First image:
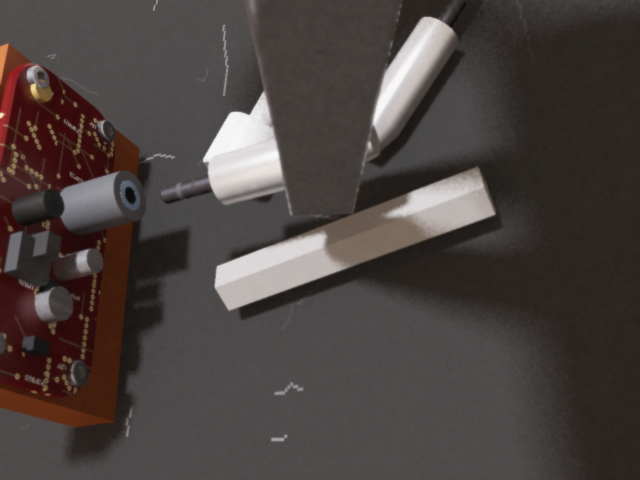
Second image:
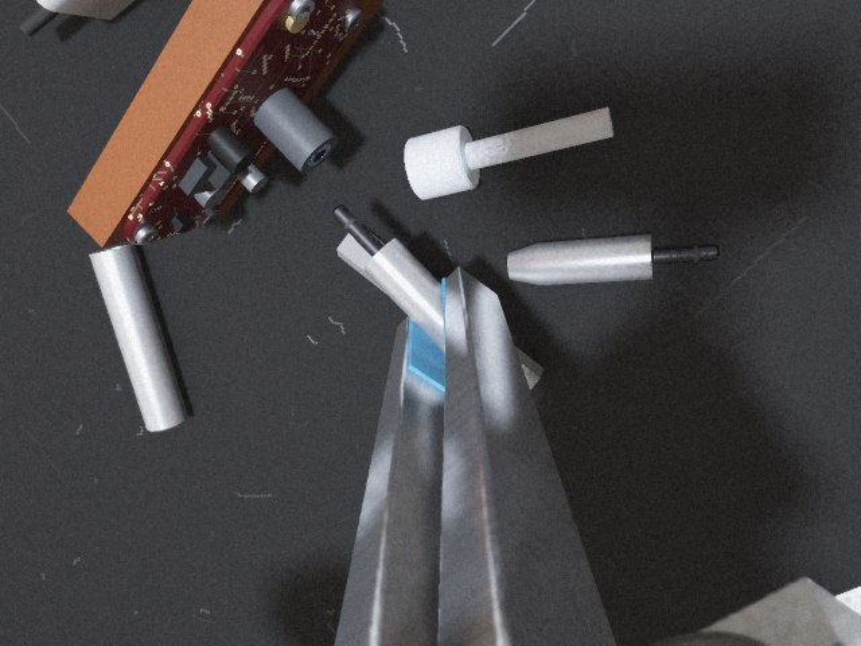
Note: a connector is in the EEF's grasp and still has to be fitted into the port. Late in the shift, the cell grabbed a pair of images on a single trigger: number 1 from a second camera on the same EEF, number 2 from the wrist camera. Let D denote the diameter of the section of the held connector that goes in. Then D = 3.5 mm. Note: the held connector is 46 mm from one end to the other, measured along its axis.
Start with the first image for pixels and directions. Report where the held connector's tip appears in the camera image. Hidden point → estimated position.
(163, 196)
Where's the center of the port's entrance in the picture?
(130, 195)
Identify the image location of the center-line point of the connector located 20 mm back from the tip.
(248, 172)
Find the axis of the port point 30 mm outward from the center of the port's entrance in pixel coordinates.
(250, 161)
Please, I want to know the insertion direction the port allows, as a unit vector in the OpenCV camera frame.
[-0.91, 0.21, 0.36]
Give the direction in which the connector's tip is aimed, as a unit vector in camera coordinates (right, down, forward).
[-0.91, 0.21, 0.36]
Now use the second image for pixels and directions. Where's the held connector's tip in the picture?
(336, 208)
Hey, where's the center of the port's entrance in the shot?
(319, 155)
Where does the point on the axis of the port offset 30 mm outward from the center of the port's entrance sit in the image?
(413, 251)
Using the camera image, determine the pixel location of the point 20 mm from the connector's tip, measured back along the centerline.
(398, 273)
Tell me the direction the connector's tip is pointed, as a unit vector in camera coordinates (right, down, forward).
[-0.70, -0.72, 0.01]
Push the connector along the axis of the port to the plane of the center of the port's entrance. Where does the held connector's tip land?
(301, 172)
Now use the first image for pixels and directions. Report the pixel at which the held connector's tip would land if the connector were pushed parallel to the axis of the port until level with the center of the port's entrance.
(119, 208)
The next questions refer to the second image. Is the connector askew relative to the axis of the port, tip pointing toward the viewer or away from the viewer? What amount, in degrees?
0°
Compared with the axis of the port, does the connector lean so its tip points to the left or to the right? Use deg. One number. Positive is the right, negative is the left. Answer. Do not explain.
0
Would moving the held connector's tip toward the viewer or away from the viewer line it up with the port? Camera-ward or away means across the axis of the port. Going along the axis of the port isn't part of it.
away
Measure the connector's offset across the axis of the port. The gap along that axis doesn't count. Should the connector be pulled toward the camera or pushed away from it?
pushed
